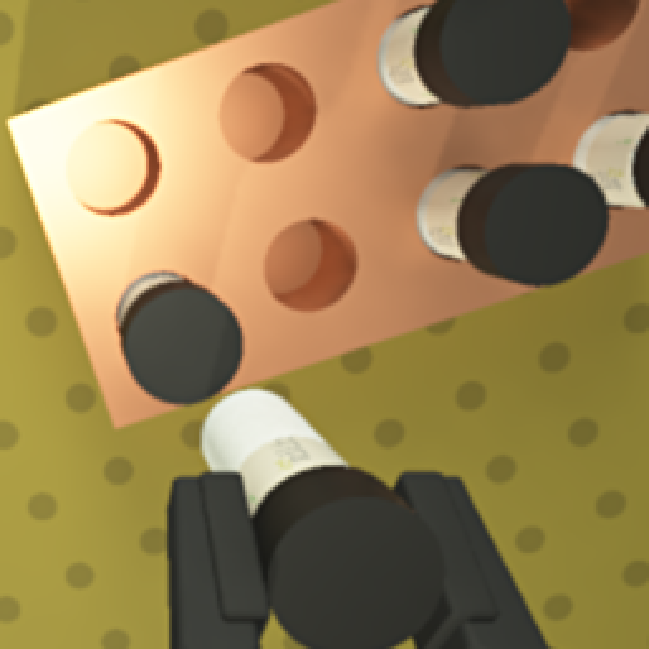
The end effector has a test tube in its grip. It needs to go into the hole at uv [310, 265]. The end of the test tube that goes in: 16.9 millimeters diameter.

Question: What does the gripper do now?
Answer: Shift the test tube 18.0 mm right and 25.2 mm up in the image. Then push it straight in.
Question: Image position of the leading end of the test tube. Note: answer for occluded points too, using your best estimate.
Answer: (249, 436)
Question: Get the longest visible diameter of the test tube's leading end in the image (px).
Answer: 90
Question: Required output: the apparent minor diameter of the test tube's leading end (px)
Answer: 83
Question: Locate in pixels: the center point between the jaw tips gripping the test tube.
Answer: (310, 497)
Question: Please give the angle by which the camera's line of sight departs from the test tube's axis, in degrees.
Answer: 23
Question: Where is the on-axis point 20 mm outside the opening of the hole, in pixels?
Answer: (345, 281)
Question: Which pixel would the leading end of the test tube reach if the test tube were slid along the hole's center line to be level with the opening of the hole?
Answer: (214, 387)
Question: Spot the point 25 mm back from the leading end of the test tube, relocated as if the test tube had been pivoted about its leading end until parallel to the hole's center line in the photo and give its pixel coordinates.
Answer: (292, 493)
